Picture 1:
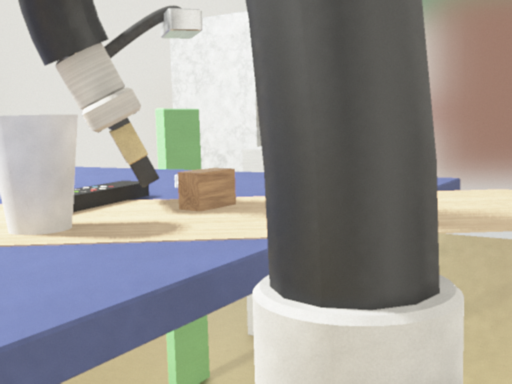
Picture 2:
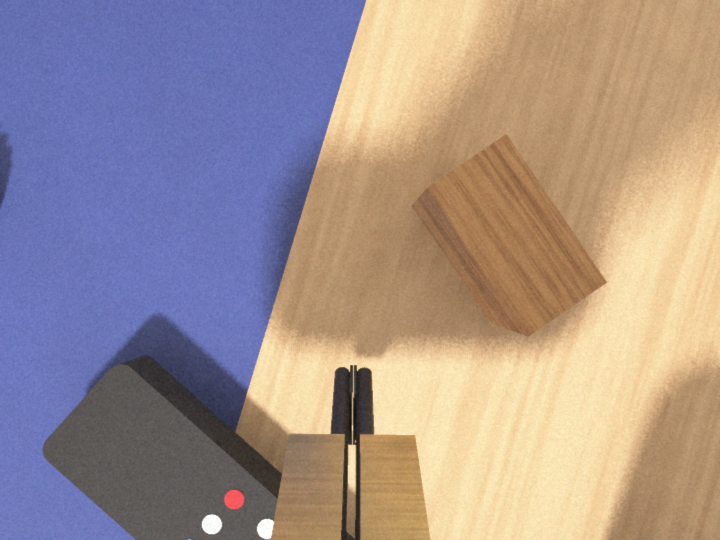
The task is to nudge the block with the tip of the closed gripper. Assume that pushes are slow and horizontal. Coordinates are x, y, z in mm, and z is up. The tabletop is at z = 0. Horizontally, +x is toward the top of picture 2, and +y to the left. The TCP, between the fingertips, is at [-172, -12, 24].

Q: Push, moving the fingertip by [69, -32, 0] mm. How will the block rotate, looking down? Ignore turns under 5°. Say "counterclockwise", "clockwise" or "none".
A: clockwise

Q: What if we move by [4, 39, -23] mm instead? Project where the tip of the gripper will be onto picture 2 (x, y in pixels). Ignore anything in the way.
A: [254, 366]

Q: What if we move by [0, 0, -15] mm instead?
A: [353, 380]
